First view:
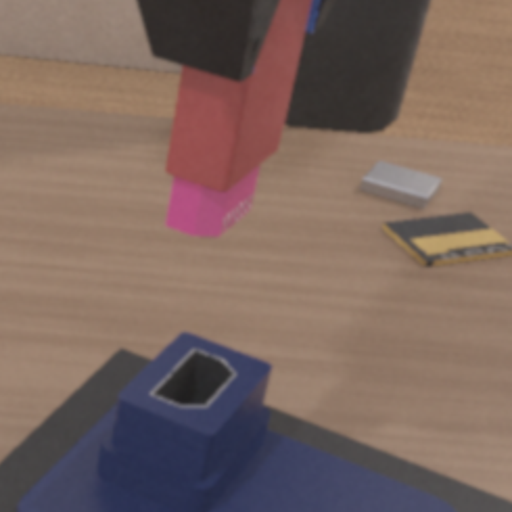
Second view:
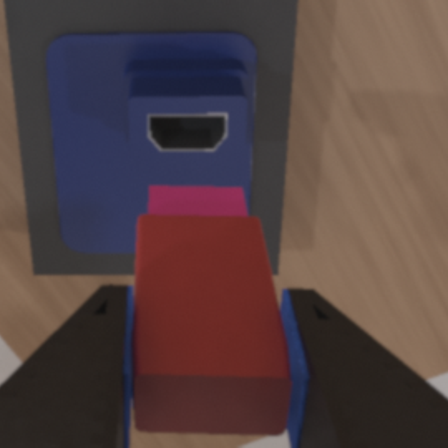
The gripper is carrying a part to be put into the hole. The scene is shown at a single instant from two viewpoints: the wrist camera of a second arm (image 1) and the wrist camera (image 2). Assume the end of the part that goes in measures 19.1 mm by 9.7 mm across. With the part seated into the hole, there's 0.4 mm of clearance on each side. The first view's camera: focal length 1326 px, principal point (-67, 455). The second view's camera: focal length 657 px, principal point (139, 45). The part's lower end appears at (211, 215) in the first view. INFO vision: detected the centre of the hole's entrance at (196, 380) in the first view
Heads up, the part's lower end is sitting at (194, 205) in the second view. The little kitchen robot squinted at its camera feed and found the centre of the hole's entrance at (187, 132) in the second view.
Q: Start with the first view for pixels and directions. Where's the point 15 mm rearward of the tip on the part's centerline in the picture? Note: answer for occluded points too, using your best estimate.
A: (226, 141)

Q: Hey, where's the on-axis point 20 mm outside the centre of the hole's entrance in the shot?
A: (214, 296)

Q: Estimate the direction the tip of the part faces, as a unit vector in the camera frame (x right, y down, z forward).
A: [-0.04, 0.78, 0.63]

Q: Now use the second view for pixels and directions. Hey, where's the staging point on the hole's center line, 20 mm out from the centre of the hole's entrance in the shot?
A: (190, 175)

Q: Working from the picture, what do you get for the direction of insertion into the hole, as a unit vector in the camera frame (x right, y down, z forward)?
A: [0.03, -0.38, 0.92]

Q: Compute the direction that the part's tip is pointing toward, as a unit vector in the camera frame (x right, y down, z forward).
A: [0.03, -0.38, 0.92]

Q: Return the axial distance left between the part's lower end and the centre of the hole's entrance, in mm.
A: 36

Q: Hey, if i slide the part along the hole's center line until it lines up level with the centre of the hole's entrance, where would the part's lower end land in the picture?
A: (187, 120)

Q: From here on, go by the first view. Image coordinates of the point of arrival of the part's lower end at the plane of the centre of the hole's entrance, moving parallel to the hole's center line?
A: (180, 374)

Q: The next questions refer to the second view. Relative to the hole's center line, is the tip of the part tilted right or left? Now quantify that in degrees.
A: 0°

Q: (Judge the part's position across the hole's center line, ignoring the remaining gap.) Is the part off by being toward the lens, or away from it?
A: Toward the lens, 4 mm.

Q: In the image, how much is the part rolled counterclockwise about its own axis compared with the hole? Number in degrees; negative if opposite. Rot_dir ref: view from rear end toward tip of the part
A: -2

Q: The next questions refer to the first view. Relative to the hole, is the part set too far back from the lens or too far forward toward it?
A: Too far back from the lens, 1 mm.

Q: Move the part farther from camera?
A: No
